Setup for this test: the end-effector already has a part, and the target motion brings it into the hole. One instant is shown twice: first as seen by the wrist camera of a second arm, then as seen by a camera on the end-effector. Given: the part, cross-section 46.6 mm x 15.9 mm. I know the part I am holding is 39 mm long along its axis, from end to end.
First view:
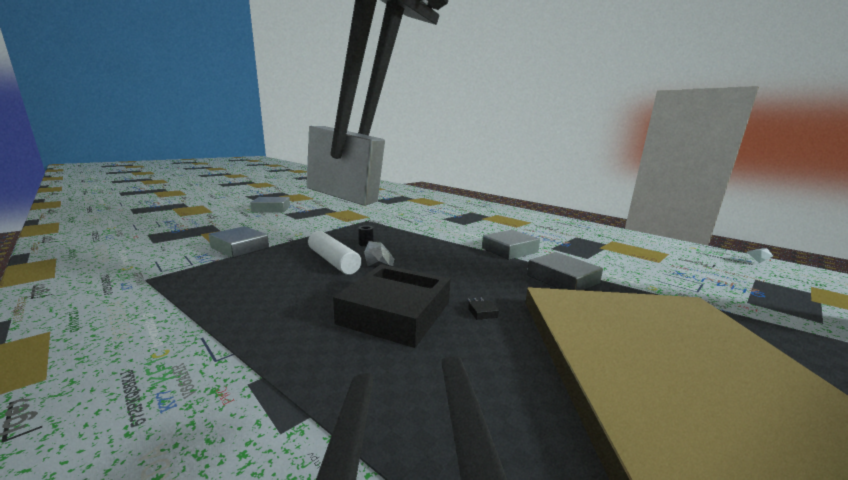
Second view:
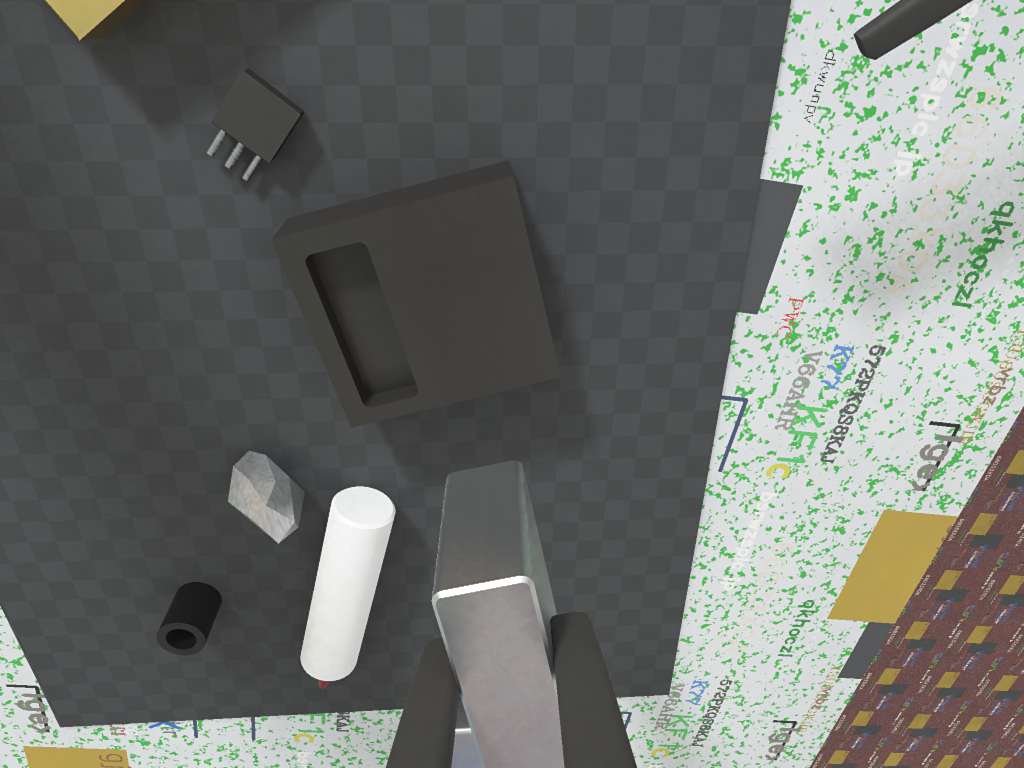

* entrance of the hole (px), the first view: [405, 277]
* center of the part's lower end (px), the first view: [341, 194]
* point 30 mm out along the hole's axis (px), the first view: [406, 238]
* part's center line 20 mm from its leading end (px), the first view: [344, 163]
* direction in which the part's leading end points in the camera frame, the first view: [-0.15, 0.91, 0.38]
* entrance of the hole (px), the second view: [364, 330]
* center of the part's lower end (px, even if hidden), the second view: [506, 559]
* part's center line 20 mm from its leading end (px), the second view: [508, 622]
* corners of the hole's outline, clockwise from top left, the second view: [302, 256], [364, 240], [420, 395], [365, 409]
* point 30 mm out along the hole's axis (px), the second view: [349, 383]
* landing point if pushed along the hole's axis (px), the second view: [494, 409]
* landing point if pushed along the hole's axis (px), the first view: [345, 283]
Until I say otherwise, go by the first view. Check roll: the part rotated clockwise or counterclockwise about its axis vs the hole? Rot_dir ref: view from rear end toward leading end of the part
clockwise
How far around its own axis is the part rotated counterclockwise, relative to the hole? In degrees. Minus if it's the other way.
-2
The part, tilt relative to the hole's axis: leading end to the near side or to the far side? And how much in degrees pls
far side, 4°
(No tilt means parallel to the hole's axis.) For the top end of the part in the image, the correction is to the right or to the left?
left
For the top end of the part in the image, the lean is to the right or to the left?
right
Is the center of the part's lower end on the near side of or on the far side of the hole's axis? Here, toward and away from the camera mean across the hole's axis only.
near side
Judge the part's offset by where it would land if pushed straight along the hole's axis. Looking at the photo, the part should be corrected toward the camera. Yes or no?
No
